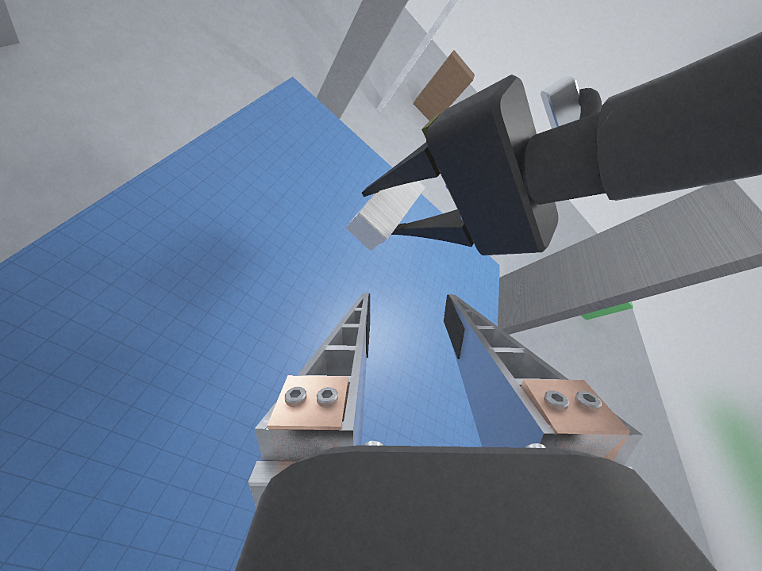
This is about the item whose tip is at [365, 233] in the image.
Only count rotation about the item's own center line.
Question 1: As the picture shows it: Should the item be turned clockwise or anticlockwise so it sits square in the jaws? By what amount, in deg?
Clockwise, 18°
